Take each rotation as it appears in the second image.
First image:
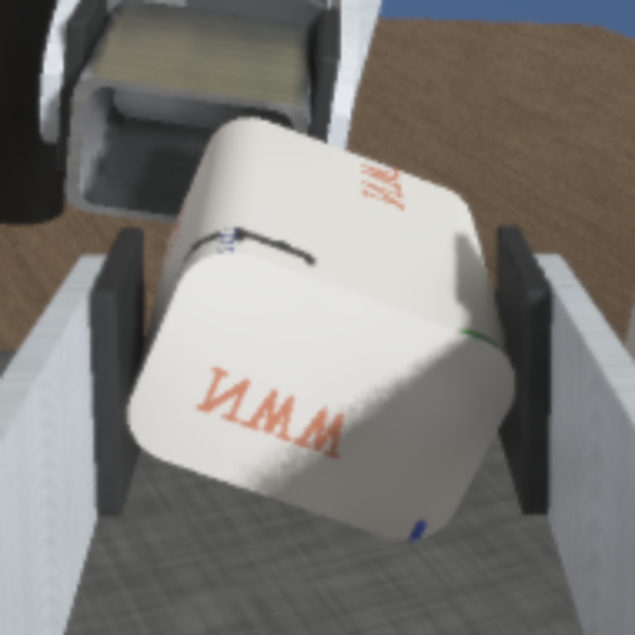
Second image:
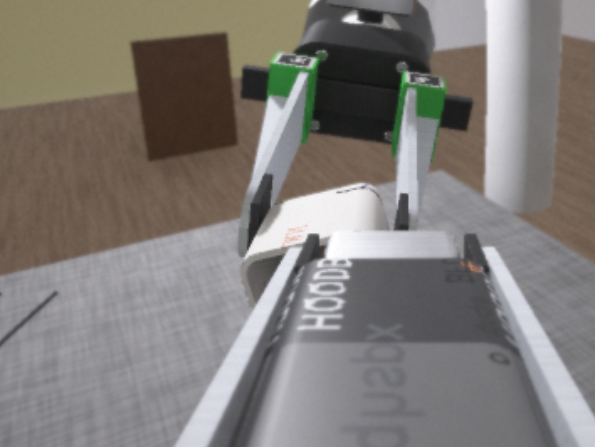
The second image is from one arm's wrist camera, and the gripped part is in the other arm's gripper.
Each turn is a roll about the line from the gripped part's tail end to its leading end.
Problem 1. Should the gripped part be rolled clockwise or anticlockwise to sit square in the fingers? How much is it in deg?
23 deg clockwise
